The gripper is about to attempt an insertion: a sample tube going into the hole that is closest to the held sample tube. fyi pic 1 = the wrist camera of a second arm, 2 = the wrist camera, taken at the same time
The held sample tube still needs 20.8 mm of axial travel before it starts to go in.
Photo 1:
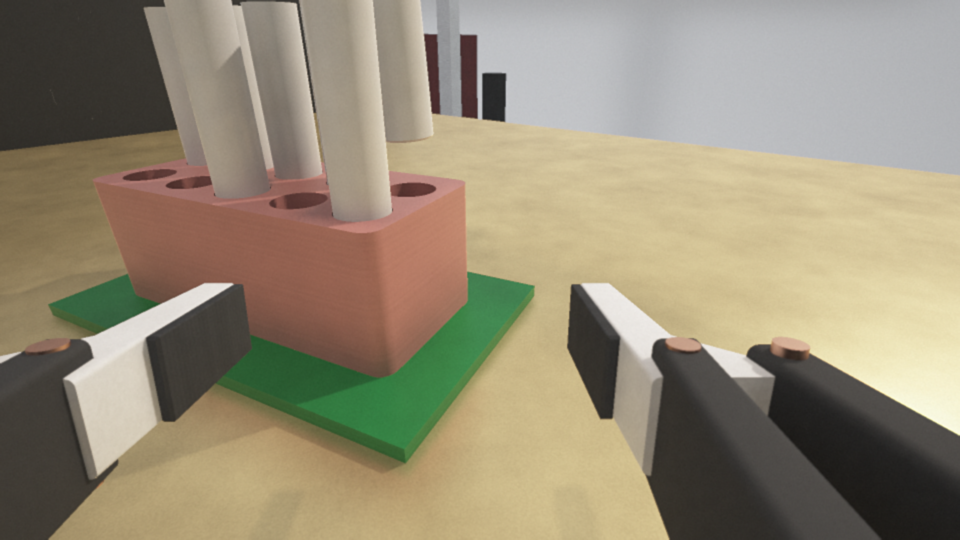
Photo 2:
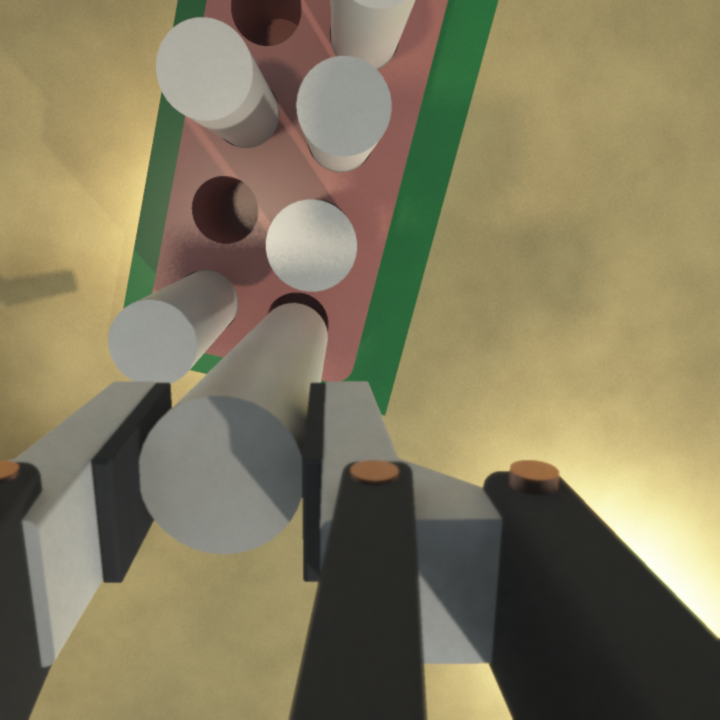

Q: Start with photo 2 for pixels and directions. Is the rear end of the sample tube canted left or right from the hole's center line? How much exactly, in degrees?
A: 1° left
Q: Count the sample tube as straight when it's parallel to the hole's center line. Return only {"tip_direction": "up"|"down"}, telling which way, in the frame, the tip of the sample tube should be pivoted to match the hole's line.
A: {"tip_direction": "up"}
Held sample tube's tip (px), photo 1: (407, 138)
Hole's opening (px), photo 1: (410, 189)
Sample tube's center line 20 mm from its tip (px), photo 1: (400, 84)
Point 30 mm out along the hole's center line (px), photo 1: (404, 114)
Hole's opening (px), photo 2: (296, 324)
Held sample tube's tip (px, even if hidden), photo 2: (293, 336)
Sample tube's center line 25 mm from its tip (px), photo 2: (287, 349)
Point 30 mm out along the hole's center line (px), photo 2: (291, 341)
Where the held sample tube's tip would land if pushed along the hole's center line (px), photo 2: (297, 324)
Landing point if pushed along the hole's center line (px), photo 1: (411, 189)
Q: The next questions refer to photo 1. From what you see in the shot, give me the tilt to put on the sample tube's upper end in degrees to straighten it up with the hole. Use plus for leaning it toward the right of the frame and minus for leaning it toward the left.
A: 3°
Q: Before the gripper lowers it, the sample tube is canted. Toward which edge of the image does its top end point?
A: Left
